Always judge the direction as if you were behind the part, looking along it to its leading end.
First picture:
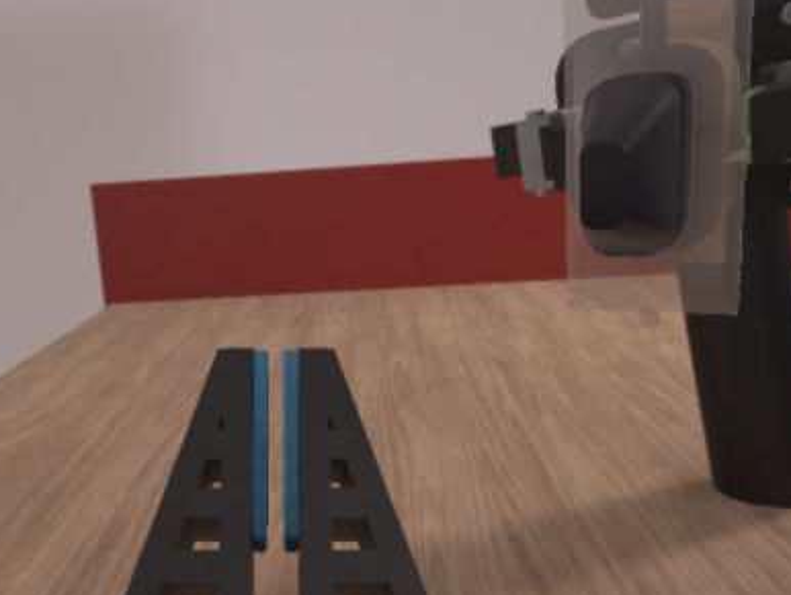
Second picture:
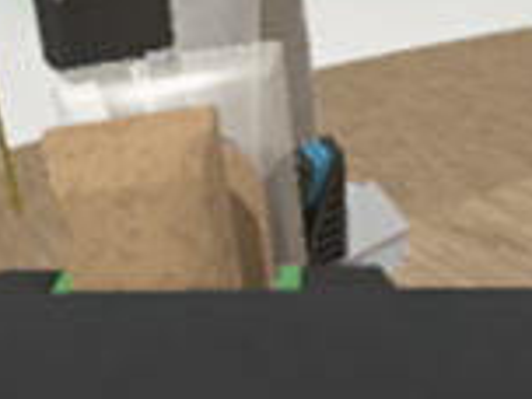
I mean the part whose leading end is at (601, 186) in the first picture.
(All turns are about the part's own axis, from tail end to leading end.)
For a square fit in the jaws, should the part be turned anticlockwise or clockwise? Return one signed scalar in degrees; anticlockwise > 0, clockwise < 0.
-6
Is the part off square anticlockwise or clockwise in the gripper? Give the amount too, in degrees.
anticlockwise, 6°
